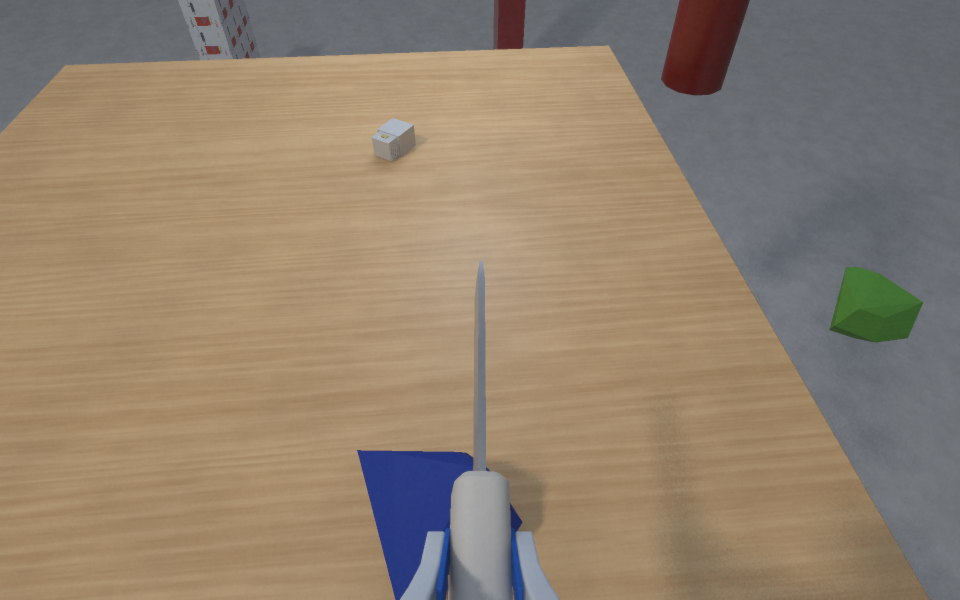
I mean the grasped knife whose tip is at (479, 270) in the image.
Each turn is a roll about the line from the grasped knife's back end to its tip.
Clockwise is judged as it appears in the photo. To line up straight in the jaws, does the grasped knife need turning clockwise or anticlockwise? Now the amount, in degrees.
anticlockwise, 6 degrees
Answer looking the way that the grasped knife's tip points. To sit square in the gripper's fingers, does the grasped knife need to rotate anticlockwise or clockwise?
anticlockwise
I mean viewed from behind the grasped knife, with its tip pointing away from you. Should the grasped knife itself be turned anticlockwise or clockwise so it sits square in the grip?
anticlockwise
